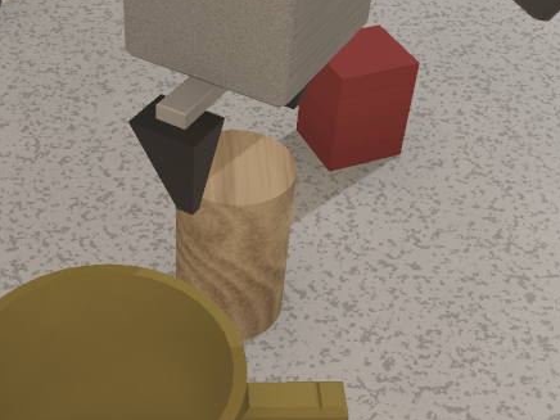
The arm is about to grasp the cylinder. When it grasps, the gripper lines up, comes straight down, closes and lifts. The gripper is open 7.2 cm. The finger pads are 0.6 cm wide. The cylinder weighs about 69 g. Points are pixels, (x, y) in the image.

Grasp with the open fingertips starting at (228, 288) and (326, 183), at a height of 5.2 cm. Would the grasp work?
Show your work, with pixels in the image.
Way in: clear.
The fingers overlap it by 2.1 cm from their tips.
They meet a corner or a slope.
That's too steep for friction to hold.
Answer: No.
